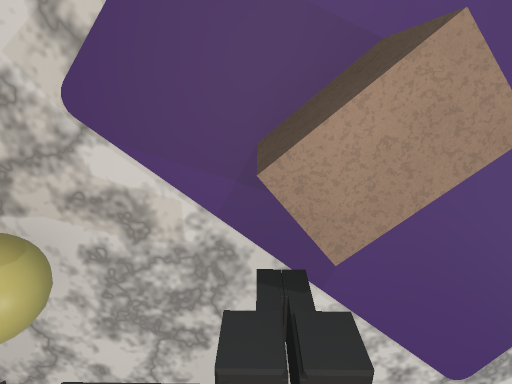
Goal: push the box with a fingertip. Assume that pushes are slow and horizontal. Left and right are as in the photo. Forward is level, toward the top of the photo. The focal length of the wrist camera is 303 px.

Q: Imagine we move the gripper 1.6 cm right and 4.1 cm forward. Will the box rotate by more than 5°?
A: No.
